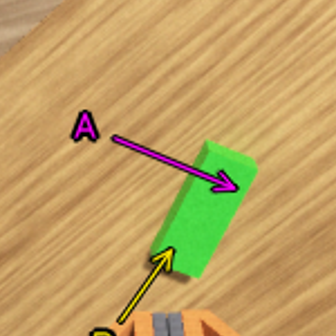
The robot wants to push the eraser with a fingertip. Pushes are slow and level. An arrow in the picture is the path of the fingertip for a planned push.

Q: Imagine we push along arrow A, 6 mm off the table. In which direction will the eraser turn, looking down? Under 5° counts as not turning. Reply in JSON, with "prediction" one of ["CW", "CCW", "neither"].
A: {"prediction": "CW"}
